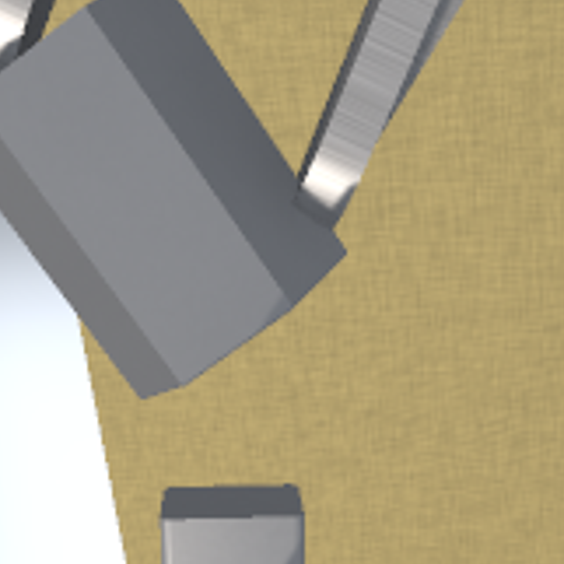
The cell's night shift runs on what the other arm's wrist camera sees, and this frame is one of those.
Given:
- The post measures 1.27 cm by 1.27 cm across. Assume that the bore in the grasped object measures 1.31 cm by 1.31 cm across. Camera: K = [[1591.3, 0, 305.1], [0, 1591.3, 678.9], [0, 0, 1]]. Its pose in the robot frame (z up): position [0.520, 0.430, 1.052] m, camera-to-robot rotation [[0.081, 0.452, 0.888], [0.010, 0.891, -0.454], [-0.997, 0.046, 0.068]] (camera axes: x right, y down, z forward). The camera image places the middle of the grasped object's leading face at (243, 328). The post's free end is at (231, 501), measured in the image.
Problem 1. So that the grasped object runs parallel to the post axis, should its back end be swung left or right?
right
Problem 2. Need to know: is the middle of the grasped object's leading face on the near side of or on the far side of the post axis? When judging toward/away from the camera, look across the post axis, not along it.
far side
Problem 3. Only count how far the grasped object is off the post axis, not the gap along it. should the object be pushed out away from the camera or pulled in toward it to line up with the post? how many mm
pulled in toward the camera, 23.9 mm
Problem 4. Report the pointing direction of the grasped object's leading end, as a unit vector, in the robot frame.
[0.66, 0.54, -0.52]
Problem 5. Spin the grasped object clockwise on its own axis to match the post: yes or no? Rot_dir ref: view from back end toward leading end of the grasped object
yes
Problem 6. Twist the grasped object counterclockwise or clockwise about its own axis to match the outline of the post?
clockwise
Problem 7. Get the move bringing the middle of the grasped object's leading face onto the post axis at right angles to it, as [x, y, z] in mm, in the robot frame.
[-16.4, 17.5, -0.6]
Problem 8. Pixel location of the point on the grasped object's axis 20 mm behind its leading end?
(124, 161)
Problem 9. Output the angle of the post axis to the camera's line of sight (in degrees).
77
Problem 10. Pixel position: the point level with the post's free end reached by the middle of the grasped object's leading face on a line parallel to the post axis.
(246, 447)
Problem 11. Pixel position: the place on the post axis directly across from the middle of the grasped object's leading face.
(227, 364)
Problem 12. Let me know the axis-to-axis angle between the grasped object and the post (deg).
34
